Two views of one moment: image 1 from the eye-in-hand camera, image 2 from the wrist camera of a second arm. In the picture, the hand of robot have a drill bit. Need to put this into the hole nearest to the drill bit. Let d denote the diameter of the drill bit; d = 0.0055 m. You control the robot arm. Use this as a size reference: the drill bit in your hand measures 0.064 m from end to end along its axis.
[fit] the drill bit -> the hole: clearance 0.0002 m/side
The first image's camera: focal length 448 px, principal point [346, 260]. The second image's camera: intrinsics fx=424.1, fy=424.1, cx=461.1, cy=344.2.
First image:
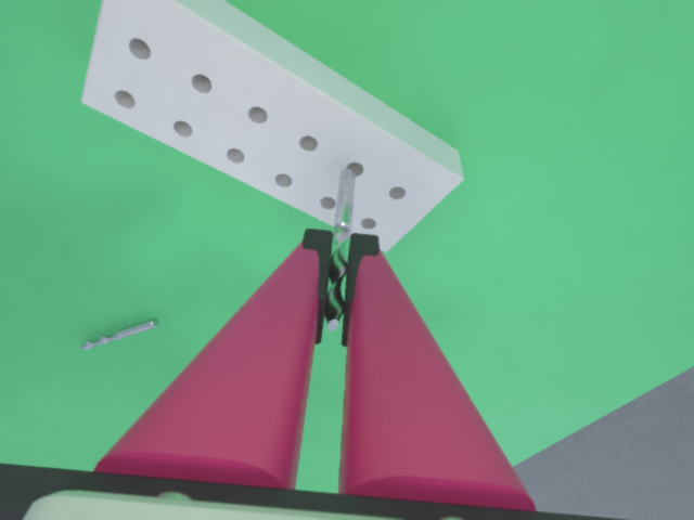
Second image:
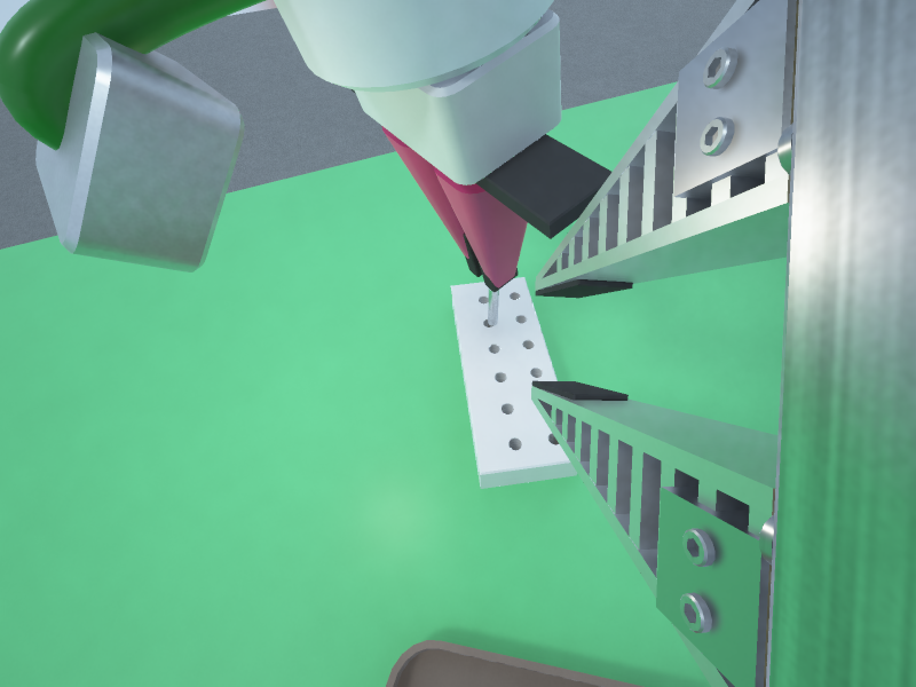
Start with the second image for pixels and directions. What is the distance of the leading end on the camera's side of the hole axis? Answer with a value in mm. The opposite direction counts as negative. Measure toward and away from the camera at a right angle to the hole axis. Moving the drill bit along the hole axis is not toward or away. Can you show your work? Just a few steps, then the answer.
The second image: leading end at [492, 322], hole at [488, 323]
The first image: leading end at [347, 174], hole at [354, 170]
Let g be the gap along the axis, d the offset away from the second image's camera, and s the offset to the right in the second image
s ≈ 2.1 mm
In the second image it looks 0.2 mm out along the axis: 0.66 g + 0.75 d - 0.01 s = 0.2
In the first image it looks -2.4 mm across the axis (right is positive): 0.75 d - 0.66 s = -2.4
Solving: g = 1.9 mm, d = -1.4 mm
Answer: 1.4
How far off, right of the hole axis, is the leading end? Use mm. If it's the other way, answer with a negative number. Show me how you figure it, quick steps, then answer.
Leading end at [492, 322], hole at [488, 323]
Gap along the axis ≈ 1.8 mm
Pushed straight in, it lands at [492, 324]
Its miss has a component of 3.8 px right
Scale that way ≈ 1.76 px/mm
Offset = 3.8 / 1.76 = 2.2 mm
Answer: 2.2
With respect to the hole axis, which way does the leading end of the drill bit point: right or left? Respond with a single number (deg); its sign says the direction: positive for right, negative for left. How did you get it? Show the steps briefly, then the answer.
Leading end at [492, 322]
20 mm back along its center line: [493, 298]
If it were straight, that would be at [493, 297]
The difference has a component of 0.3 px right
At about 1.91 px/mm, that's 0.3 / 1.91 = 0.2 mm
Its back end leans asin(0.2 / 20) = 1° that way, so its leading end points left
Answer: -1
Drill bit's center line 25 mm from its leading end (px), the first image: [343, 222]
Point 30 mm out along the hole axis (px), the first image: [352, 228]
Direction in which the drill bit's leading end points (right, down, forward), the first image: [0.06, -0.73, 0.68]
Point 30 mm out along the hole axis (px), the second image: [489, 284]
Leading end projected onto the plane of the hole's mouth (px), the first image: [348, 171]
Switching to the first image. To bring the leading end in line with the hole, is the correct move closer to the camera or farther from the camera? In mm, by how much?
0.8 mm closer
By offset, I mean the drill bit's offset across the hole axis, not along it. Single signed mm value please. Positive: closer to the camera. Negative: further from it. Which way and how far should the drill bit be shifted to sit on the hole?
0.8
